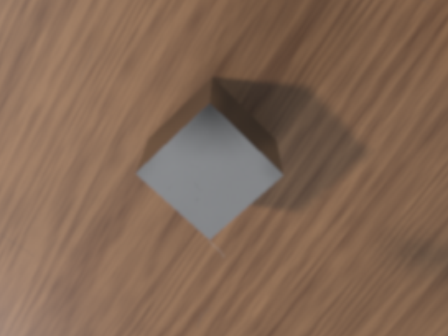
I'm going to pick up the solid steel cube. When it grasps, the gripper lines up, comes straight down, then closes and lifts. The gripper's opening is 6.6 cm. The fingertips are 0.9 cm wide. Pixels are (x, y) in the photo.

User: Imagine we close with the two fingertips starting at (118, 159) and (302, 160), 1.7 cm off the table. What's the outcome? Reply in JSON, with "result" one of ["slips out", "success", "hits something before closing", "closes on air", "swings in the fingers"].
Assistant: {"result": "success"}
